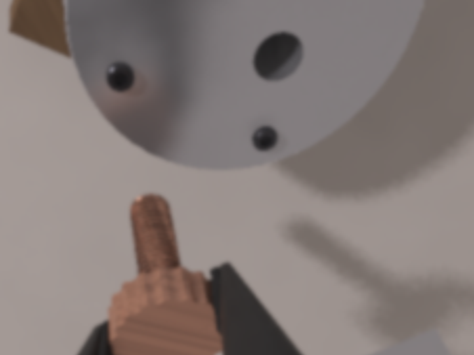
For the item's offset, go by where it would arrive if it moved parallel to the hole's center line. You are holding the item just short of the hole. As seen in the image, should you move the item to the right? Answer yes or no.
Yes

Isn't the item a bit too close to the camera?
No

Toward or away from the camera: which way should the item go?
Toward the camera

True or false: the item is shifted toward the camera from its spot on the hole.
False
